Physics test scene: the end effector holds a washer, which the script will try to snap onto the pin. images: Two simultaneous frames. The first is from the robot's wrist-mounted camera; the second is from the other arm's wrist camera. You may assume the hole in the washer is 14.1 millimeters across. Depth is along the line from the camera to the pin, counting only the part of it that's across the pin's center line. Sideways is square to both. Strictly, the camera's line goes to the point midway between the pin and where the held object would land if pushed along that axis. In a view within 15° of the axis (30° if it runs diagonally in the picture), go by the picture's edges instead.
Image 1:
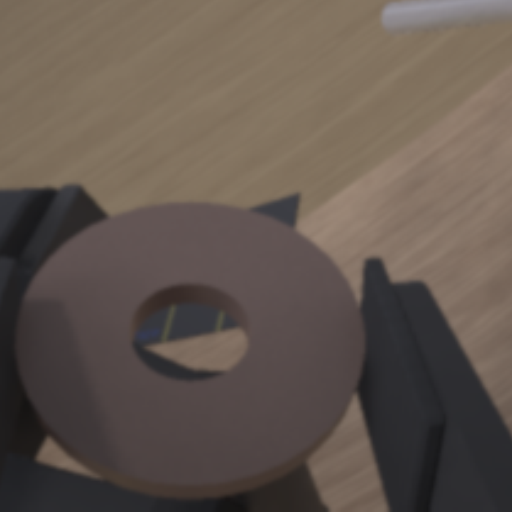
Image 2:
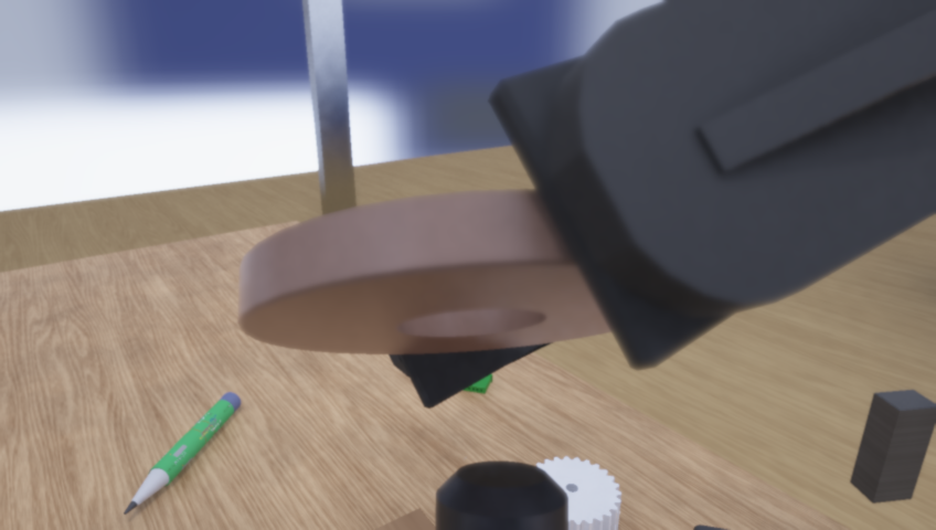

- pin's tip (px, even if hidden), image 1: [238, 425]
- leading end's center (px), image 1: [190, 349]
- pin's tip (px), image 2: [501, 473]
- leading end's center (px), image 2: [471, 324]
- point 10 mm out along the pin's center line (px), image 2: [502, 372]
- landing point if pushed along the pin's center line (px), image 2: [470, 487]
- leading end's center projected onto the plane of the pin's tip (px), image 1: [215, 399]
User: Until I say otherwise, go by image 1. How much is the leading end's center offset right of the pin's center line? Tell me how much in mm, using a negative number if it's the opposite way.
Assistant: -1
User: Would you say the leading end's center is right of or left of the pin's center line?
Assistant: left
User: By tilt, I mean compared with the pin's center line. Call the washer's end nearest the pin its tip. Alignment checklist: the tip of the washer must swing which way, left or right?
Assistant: right
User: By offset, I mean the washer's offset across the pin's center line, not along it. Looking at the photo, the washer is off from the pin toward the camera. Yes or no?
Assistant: No
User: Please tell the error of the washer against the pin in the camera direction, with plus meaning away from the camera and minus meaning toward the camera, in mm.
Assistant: +5 mm
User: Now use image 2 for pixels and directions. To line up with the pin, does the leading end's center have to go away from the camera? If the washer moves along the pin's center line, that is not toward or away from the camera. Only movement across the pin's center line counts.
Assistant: yes
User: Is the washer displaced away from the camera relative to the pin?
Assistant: No
